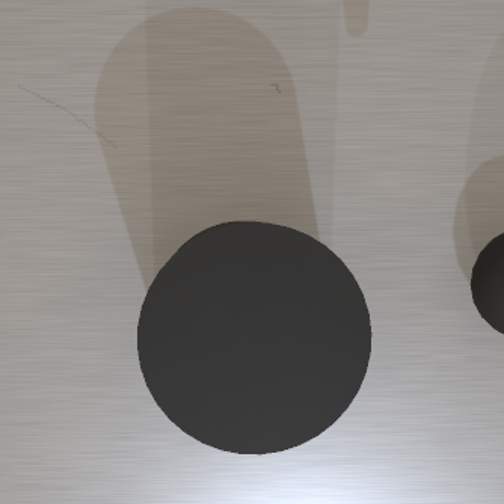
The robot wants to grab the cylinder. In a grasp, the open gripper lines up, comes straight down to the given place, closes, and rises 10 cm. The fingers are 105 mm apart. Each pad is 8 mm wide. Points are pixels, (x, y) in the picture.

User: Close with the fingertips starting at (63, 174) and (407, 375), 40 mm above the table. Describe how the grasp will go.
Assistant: It's held firmly, and lifts cleanly.
